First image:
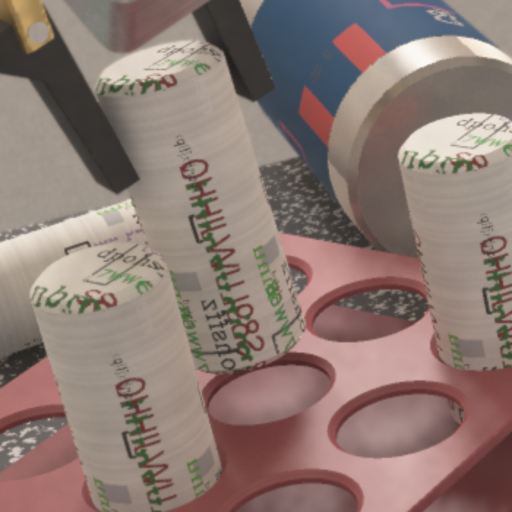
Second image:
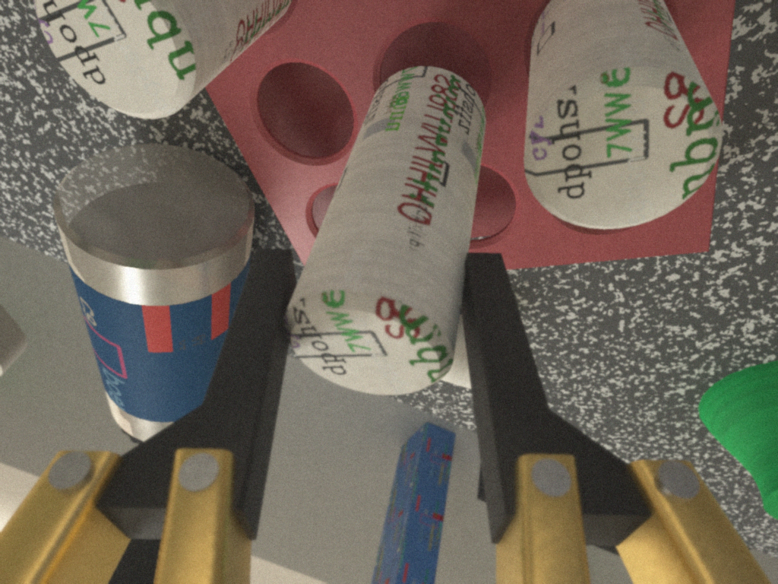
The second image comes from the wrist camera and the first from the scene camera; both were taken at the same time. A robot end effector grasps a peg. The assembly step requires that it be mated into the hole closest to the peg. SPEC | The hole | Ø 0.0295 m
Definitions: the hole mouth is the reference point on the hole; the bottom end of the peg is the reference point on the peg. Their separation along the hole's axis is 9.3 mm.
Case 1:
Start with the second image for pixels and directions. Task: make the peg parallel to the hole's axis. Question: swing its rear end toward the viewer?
yes
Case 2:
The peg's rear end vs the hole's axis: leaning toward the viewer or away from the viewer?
away
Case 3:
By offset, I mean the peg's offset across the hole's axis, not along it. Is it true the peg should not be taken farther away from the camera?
Yes
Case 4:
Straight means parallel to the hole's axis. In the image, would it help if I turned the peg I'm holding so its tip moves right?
Yes
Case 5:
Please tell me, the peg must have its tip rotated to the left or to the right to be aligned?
To the right.
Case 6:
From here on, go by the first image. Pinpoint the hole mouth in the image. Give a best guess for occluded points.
[267, 387]
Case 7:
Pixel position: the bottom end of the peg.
[247, 347]
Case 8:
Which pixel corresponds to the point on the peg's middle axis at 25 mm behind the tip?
[217, 252]
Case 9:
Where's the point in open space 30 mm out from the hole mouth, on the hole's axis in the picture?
[239, 275]
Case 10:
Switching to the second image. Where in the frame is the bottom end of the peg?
[427, 118]
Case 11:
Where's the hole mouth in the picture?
[433, 84]
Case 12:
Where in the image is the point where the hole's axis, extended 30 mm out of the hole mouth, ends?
[412, 142]
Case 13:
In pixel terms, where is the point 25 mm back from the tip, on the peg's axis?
[411, 180]
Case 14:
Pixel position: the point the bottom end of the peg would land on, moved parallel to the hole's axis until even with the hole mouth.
[433, 102]
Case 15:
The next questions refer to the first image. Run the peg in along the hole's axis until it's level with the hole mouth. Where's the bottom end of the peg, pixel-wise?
[256, 381]
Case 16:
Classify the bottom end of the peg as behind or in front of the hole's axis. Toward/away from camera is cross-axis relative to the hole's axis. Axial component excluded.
behind
